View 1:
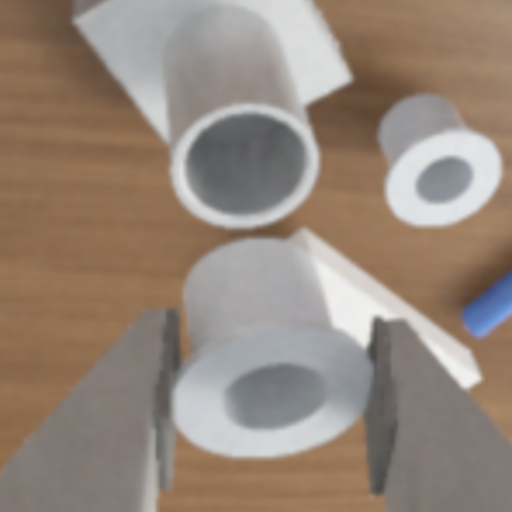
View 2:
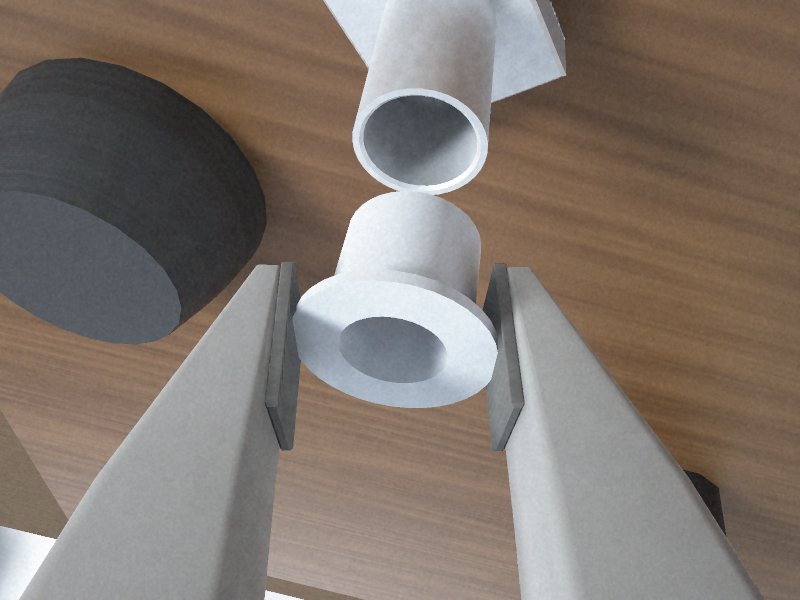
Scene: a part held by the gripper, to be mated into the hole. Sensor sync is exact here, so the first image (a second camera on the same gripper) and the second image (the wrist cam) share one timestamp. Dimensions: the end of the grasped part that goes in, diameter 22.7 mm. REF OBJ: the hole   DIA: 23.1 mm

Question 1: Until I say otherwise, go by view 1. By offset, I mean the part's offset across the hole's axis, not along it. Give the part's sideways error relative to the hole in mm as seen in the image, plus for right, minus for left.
-3 mm

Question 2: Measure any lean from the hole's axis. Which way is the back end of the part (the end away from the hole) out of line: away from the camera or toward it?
Away from the camera

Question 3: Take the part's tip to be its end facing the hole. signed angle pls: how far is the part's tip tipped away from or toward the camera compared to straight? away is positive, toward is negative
-5°

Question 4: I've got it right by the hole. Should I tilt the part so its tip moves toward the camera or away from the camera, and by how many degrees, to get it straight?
Tip away from the camera, 5°

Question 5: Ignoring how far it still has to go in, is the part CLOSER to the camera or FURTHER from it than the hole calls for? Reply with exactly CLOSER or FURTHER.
FURTHER

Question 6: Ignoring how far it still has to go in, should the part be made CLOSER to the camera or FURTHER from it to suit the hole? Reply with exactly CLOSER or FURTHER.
CLOSER
